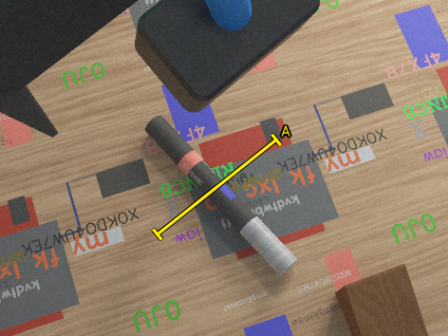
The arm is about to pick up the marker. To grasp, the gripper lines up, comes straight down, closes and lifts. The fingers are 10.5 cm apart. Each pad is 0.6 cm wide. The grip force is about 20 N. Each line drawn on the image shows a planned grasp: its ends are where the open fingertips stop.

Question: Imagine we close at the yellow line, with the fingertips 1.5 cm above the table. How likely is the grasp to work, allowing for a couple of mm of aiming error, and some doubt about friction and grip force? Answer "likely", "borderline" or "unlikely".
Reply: unlikely
